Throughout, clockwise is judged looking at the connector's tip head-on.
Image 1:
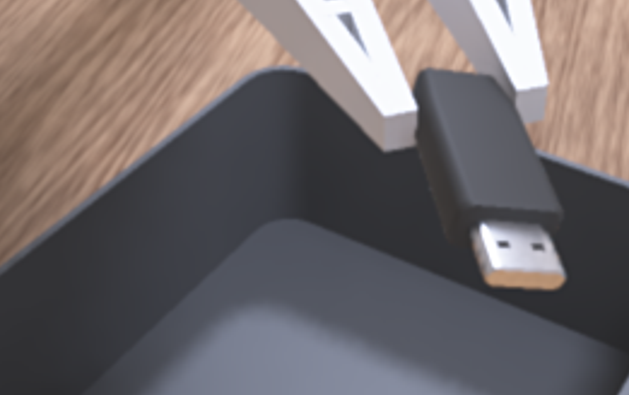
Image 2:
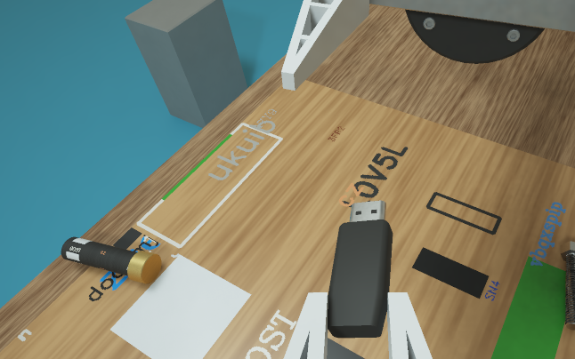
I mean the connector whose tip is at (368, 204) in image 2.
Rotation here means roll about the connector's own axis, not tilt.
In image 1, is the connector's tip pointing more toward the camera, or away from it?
Toward

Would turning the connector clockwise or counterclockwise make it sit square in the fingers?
Counterclockwise

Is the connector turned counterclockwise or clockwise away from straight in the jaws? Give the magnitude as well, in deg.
16° clockwise
